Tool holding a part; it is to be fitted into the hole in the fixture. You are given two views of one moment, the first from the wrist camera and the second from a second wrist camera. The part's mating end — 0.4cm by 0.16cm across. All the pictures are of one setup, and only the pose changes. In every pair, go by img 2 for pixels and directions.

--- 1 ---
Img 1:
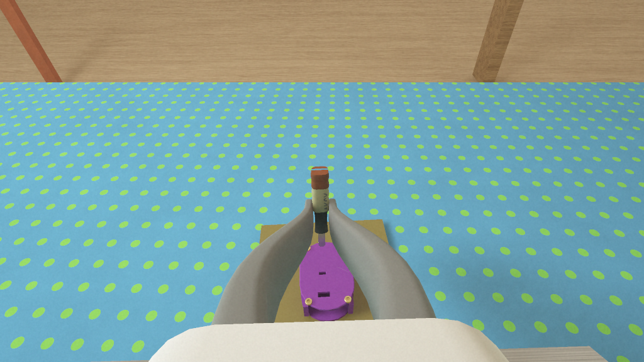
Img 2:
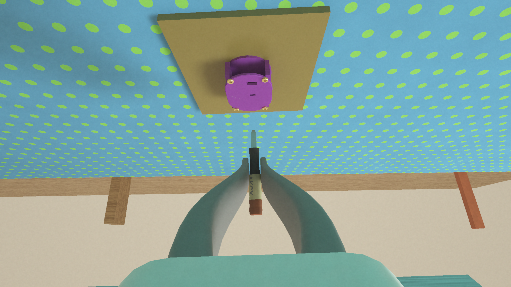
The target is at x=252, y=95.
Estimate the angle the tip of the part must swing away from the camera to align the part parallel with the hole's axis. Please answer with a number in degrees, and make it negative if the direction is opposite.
0

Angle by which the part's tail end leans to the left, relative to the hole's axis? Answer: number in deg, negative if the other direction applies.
0

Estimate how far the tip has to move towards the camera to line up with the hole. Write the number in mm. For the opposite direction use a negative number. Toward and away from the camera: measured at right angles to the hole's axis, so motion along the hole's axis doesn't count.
-0.1

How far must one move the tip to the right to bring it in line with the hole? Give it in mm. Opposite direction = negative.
0.1

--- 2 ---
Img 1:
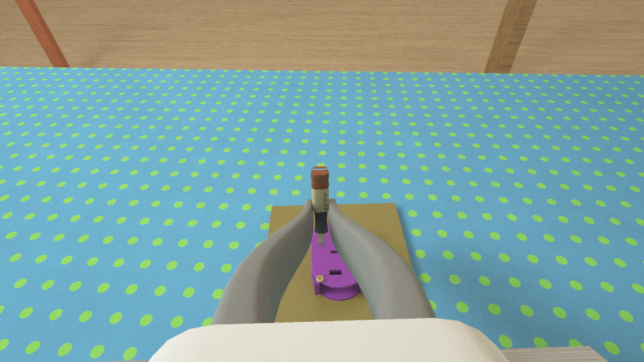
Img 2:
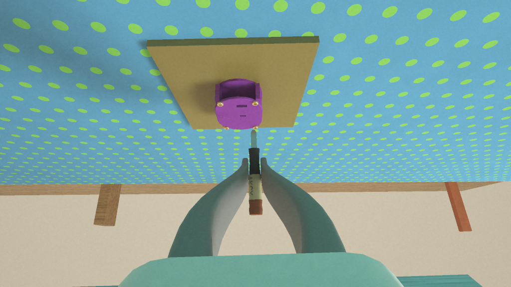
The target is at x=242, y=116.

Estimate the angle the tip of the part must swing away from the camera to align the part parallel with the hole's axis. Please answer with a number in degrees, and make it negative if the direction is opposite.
0

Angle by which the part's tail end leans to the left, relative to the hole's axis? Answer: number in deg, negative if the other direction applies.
0

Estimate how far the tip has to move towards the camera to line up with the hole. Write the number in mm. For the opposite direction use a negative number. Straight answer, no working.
-6.7

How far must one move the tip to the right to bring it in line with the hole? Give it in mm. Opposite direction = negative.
-7.8

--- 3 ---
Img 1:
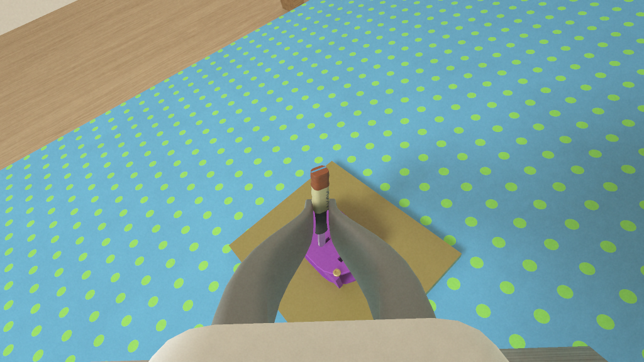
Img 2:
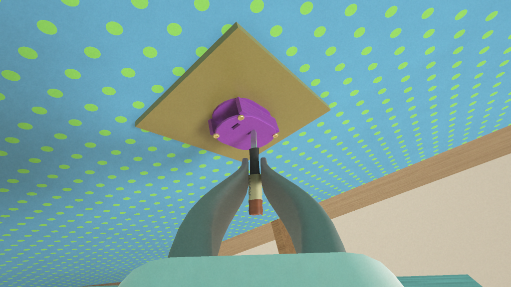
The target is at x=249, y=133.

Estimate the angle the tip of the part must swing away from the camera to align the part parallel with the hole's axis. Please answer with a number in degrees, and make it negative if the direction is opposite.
8

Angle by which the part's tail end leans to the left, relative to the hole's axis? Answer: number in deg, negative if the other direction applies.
12

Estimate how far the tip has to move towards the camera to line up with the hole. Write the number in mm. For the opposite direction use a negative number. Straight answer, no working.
-3.5

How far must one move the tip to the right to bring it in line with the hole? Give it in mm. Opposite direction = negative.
-3.5

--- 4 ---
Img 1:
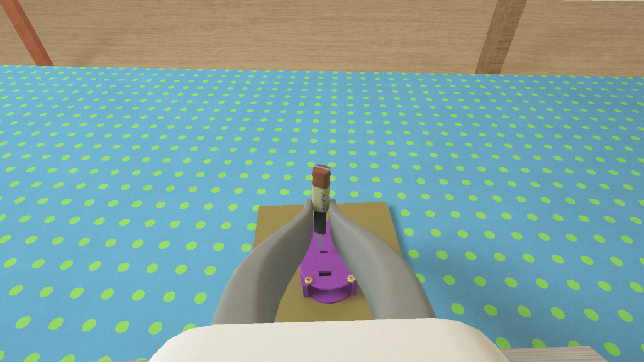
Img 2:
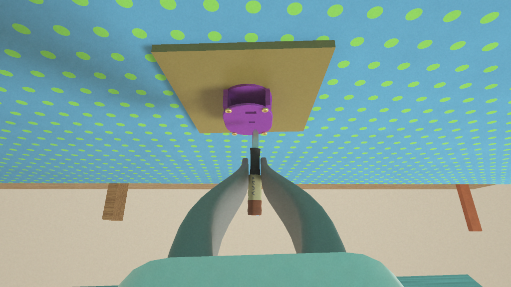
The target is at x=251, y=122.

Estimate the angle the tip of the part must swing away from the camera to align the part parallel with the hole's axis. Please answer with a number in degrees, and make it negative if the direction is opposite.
1

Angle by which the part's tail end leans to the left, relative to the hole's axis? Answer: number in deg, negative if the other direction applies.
1

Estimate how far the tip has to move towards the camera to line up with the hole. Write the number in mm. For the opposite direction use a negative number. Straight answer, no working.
-1.7

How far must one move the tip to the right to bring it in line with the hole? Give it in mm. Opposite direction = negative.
-2.7

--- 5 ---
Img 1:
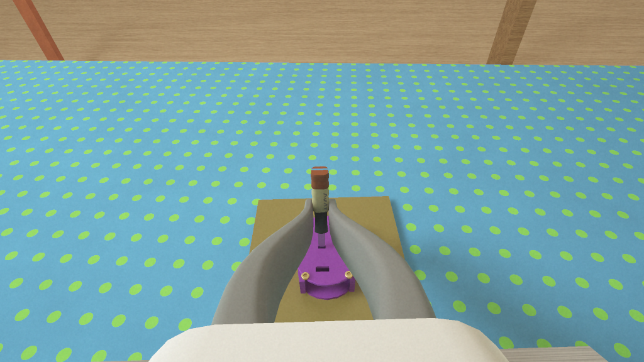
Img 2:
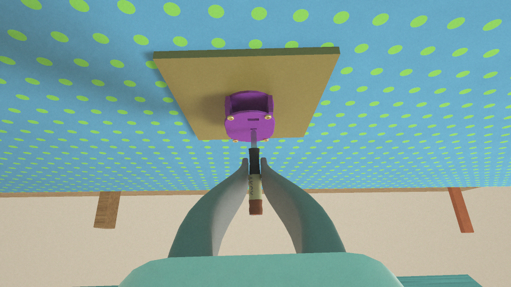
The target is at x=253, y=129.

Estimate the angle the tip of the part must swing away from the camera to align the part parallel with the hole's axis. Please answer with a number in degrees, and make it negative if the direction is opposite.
0

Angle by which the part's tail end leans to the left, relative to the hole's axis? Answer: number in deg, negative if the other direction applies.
0

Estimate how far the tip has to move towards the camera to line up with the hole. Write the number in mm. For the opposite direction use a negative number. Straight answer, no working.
0.0

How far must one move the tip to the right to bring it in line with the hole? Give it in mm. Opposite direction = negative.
0.0
